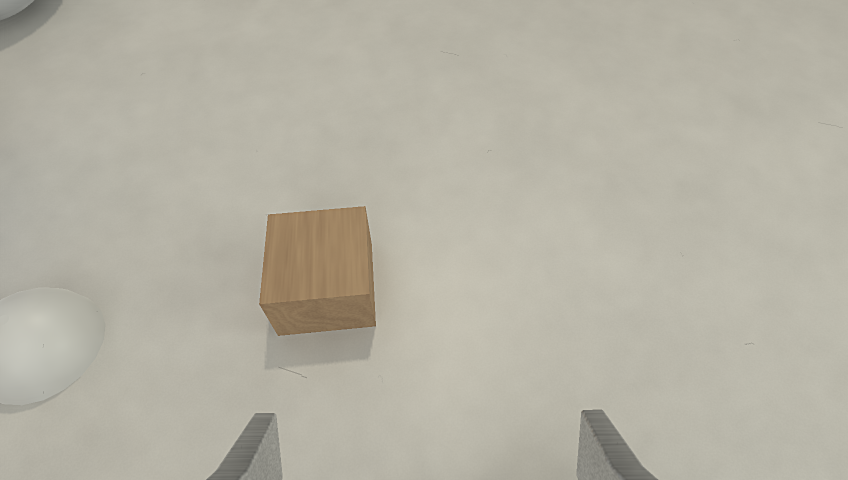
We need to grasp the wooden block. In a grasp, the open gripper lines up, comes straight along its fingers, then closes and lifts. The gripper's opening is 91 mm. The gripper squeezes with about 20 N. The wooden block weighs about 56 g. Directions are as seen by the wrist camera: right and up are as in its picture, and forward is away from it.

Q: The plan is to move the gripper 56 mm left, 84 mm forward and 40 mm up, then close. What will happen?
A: It's held firmly, and lifts cleanly.
